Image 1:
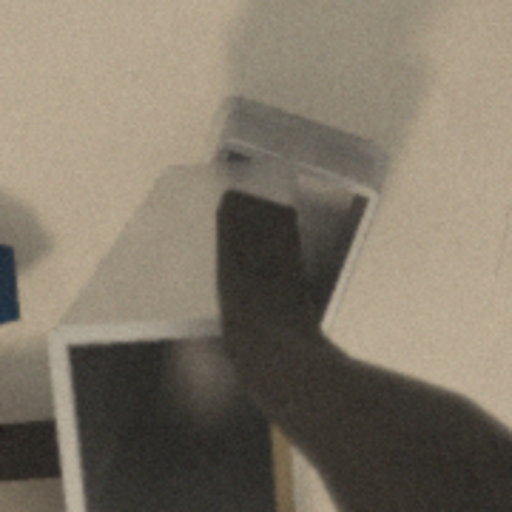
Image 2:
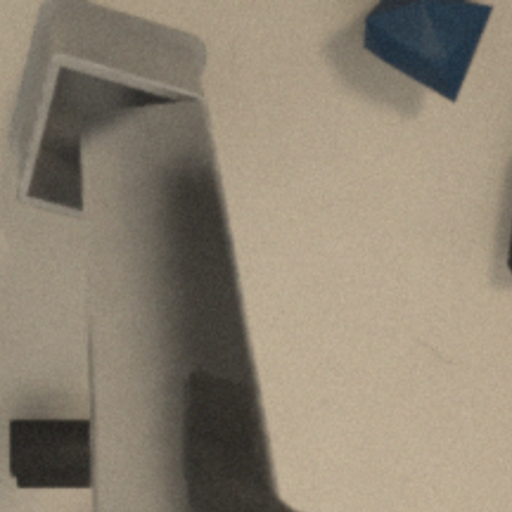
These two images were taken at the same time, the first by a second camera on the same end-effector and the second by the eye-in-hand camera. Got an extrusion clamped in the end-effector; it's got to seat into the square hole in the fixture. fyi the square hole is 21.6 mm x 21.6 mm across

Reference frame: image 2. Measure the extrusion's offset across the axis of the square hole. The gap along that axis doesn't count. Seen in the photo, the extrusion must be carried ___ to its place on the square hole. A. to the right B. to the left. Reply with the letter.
B
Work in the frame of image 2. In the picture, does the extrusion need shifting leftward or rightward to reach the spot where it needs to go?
It needs shifting leftward.
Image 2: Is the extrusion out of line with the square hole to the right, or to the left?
right
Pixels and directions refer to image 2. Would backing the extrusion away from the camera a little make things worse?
Yes
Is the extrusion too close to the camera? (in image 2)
No.
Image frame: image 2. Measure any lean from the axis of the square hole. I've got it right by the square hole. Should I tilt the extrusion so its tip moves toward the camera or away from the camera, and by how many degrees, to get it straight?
Tip away from the camera, 5°
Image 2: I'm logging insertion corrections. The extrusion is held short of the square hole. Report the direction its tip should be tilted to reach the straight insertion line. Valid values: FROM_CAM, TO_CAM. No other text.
FROM_CAM
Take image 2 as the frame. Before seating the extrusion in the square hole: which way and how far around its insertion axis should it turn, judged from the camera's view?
clockwise 23°
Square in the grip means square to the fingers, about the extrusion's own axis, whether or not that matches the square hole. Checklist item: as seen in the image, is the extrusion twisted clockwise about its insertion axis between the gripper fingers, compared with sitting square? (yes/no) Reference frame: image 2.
No
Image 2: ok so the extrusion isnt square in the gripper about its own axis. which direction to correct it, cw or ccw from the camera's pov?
cw
